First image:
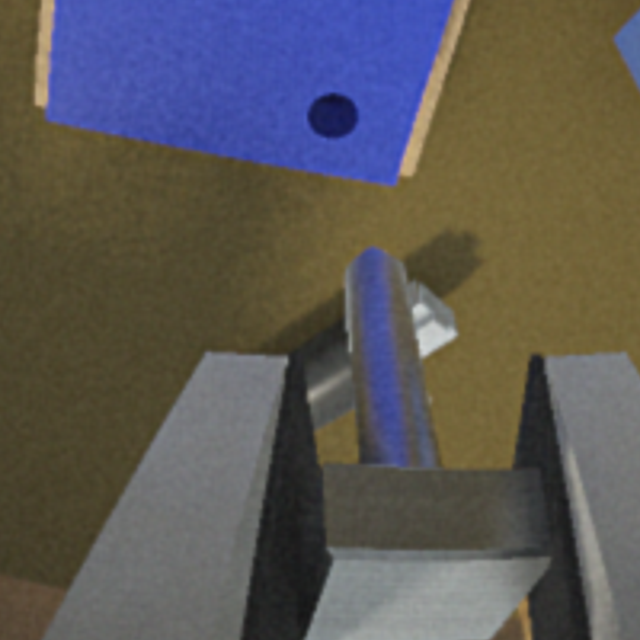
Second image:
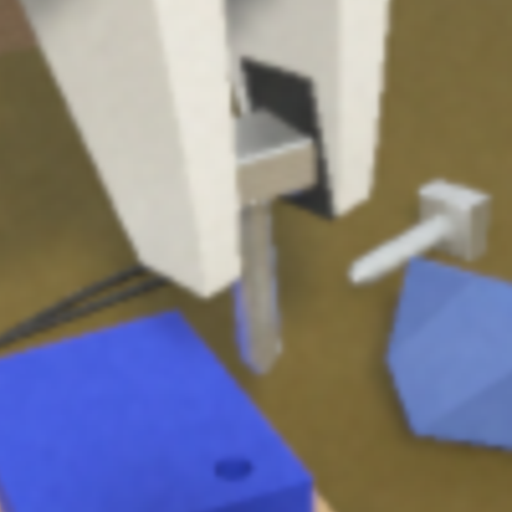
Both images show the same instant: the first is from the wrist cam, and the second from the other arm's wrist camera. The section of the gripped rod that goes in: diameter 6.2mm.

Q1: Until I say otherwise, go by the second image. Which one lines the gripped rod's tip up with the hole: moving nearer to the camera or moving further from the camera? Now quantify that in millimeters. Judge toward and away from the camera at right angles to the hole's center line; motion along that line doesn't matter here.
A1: 2.8 mm further
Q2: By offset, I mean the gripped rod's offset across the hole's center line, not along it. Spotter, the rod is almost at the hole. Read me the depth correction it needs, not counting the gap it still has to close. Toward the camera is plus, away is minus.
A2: -2.8 mm
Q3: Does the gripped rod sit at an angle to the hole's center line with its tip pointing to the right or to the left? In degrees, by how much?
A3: 1 deg right
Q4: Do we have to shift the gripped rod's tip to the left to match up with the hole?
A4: yes
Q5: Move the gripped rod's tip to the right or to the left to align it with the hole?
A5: left
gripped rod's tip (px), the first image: [372, 254]
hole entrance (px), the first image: [333, 116]
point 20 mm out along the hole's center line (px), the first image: [341, 208]
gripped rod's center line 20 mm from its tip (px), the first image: [391, 398]
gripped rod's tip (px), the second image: [262, 371]
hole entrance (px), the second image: [233, 468]
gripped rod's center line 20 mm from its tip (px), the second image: [252, 258]
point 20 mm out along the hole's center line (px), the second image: [224, 367]
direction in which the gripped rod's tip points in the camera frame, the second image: [0.18, 0.83, 0.52]
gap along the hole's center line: 20.7 mm
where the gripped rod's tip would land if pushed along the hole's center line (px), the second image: [269, 476]
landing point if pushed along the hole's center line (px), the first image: [358, 154]
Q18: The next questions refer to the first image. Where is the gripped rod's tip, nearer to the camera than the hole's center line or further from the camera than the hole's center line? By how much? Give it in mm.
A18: 5.9 mm further
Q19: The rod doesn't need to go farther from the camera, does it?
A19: No, it doesn't.
